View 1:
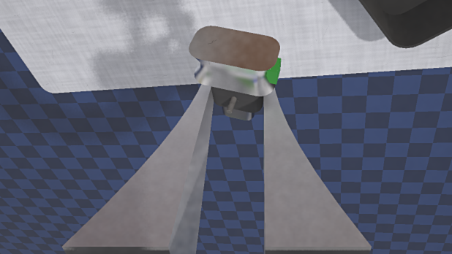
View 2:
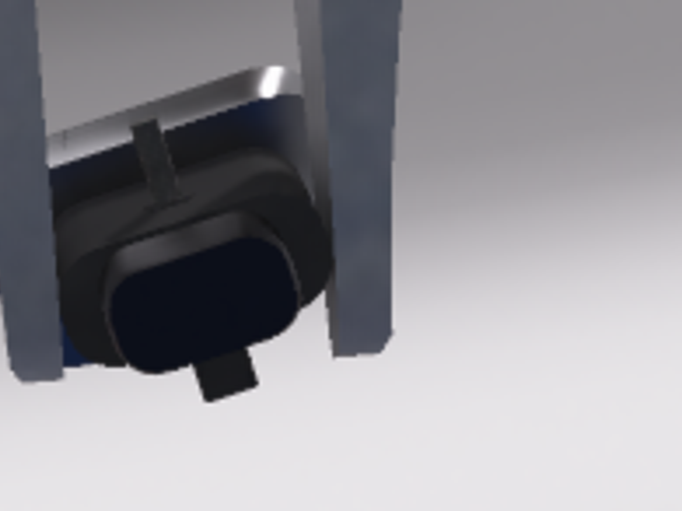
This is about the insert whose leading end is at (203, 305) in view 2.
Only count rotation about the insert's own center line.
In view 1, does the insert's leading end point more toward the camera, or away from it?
Away

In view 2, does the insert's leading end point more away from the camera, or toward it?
Toward

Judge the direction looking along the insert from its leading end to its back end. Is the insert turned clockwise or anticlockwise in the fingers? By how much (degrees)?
14° anticlockwise

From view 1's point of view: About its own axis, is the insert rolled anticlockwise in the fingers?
No
